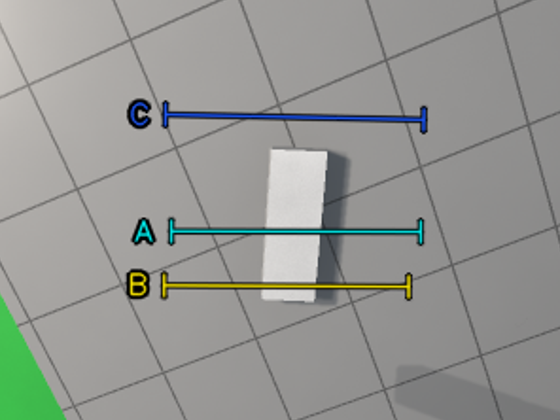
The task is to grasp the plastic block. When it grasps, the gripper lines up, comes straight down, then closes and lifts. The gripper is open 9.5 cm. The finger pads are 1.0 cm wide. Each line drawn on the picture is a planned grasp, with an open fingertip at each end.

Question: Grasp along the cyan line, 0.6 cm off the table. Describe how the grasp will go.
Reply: It's held firmly, and lifts cleanly.
